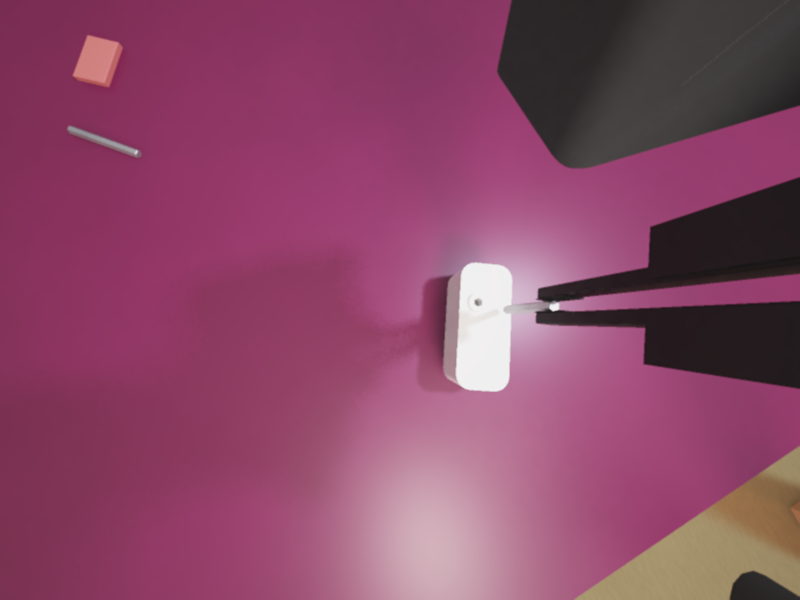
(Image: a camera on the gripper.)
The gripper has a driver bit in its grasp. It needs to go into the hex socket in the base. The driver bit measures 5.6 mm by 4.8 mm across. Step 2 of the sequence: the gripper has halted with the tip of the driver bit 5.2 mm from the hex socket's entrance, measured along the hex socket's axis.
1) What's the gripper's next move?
Swing the driver bit's tail end 3° up in the image, pivoting on its tip. Move the driver bit 0.009 m up in the image and 0.014 m toward the camera. Then guide it straight in.
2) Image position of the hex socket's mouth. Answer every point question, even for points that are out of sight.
[478, 302]
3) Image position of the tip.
[506, 309]
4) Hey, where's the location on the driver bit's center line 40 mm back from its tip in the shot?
[543, 306]
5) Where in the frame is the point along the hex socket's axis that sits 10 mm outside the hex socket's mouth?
[484, 300]
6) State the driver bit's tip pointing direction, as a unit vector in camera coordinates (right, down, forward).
[-0.10, 0.07, 0.99]
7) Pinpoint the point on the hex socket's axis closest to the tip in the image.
[481, 301]
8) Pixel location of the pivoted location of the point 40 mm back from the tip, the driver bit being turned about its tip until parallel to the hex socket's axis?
[542, 302]
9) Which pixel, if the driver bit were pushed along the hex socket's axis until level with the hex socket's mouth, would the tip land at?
[503, 310]
